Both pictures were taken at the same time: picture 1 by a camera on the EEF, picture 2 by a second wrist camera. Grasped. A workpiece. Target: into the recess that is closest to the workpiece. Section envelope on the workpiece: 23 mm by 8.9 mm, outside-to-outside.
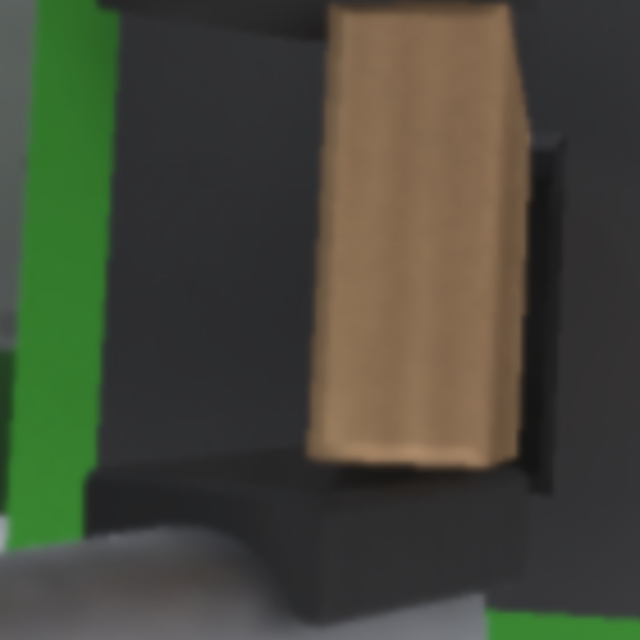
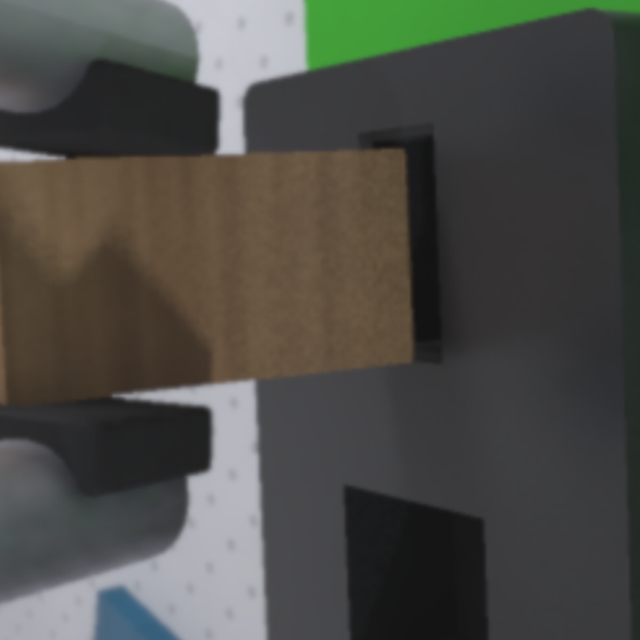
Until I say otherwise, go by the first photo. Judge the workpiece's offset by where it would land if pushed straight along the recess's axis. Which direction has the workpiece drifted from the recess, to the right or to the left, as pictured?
It has drifted to the left.

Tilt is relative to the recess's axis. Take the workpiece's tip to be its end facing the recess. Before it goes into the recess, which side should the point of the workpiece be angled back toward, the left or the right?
It should be angled back toward the right.

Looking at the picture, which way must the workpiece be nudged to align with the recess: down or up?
Down

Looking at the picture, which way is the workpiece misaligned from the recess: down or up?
Up
